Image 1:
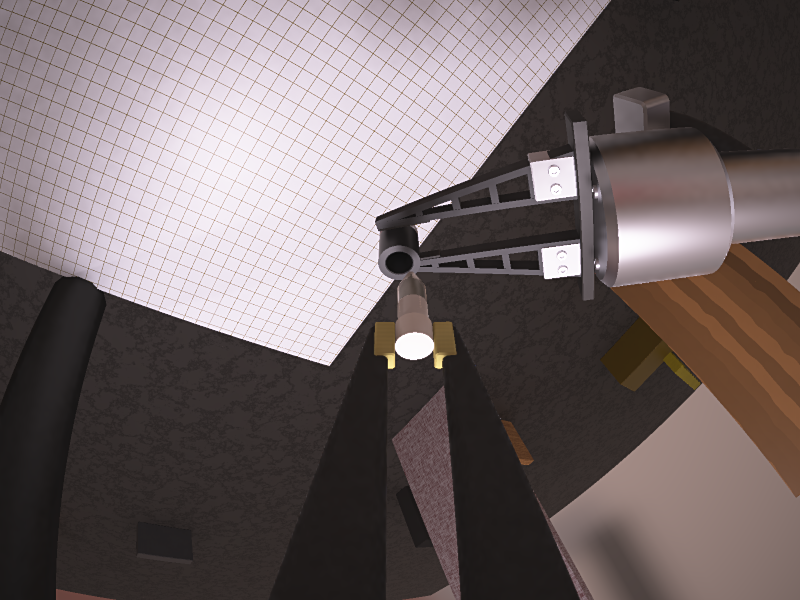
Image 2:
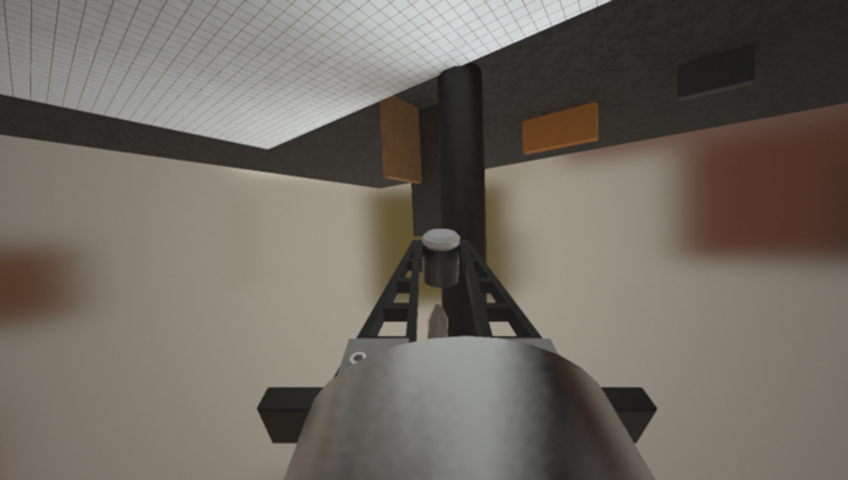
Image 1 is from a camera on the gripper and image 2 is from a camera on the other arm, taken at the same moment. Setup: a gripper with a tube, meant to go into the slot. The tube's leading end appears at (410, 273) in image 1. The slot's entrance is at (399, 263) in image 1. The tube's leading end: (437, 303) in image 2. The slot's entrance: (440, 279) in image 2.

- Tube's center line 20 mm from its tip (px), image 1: (412, 308)
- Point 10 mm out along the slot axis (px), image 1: (399, 278)
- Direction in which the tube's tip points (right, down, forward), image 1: [0.00, -0.66, 0.75]
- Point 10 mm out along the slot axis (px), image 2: (440, 297)
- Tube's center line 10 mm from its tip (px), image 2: (437, 320)
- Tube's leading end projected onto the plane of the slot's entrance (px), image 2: (438, 284)
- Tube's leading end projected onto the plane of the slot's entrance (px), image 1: (410, 258)

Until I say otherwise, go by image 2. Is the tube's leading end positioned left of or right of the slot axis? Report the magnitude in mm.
1.0 mm left

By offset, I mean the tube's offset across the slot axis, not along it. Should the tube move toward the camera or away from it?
away

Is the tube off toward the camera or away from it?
toward

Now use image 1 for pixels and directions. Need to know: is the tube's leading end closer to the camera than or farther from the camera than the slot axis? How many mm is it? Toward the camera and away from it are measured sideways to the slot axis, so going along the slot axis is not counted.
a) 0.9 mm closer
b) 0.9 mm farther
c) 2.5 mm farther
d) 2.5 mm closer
d

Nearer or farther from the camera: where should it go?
farther
